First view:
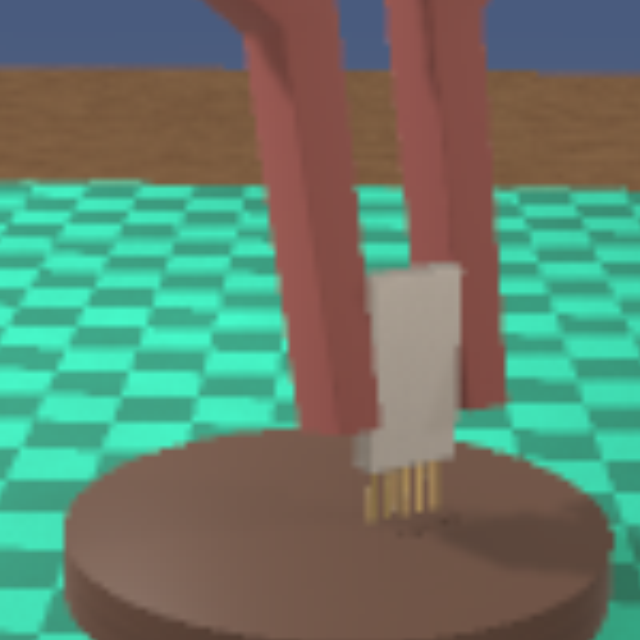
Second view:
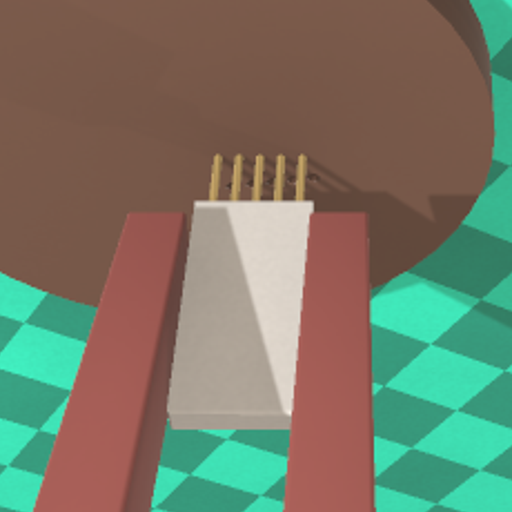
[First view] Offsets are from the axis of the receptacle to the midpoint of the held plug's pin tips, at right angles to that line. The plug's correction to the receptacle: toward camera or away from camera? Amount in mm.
Toward camera, 3.4 mm.
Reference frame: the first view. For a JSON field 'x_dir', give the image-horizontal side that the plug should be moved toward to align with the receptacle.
right
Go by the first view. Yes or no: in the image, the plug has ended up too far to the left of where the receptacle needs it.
Yes
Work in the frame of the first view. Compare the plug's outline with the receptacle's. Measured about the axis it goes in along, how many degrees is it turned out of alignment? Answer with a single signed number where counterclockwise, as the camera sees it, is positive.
-10 degrees
